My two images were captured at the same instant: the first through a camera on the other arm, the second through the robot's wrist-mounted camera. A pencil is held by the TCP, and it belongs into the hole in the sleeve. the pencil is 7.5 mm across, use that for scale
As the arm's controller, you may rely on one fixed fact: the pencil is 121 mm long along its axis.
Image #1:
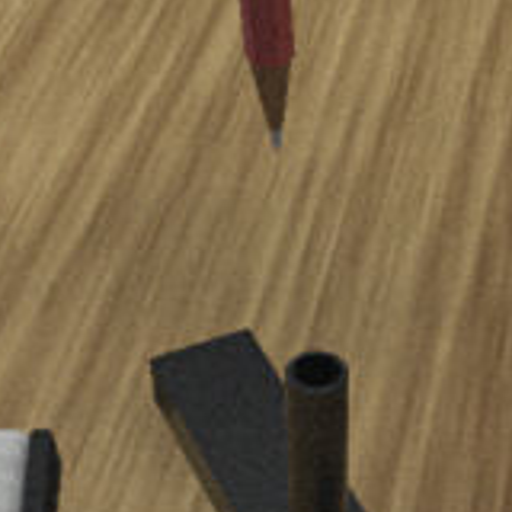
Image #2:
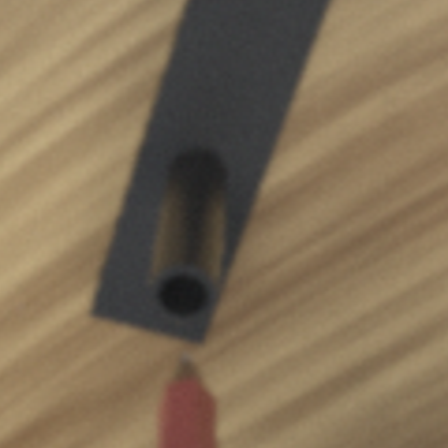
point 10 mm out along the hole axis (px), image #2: [179, 326]
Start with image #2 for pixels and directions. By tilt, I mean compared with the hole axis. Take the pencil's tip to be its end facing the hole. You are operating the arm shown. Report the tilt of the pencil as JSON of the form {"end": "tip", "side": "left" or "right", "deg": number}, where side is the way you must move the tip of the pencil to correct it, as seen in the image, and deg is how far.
{"end": "tip", "side": "right", "deg": 2}
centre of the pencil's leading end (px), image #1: [277, 150]
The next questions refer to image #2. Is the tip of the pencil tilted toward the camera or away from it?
away
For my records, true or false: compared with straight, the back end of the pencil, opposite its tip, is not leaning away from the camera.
True
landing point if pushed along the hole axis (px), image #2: [199, 232]
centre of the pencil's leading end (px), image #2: [186, 355]
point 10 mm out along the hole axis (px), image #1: [315, 326]
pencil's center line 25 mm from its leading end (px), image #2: [186, 438]
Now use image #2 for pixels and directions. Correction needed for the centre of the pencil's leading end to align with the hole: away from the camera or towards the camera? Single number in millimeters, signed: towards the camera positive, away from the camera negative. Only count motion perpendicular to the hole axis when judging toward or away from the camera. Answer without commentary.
-11.6
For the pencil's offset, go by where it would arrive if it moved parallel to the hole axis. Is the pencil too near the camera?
Yes
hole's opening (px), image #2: [183, 295]
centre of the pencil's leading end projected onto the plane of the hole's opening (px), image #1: [284, 329]
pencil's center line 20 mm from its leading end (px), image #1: [267, 24]
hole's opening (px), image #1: [316, 371]
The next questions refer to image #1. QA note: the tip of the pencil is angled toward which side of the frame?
Right
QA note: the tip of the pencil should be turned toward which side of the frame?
Left
